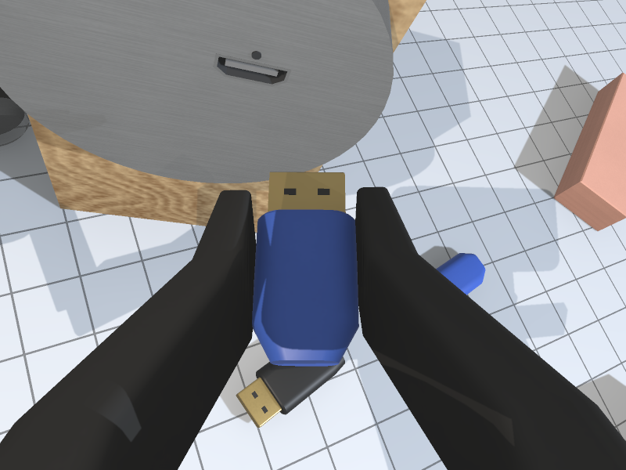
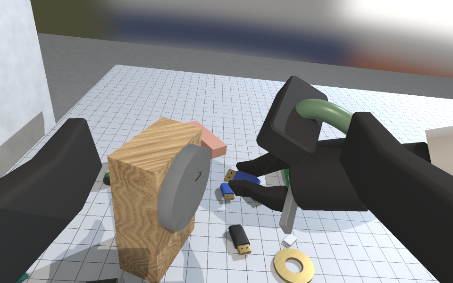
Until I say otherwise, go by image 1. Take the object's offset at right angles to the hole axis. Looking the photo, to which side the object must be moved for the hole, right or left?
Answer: Left

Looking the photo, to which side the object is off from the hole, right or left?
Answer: Right

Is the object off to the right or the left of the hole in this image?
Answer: The right

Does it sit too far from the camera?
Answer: No.

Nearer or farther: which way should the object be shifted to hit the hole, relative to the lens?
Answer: Farther

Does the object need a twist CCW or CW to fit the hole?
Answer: It needs a 17° twist CW.

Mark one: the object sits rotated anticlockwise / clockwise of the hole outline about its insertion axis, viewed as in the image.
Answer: anticlockwise
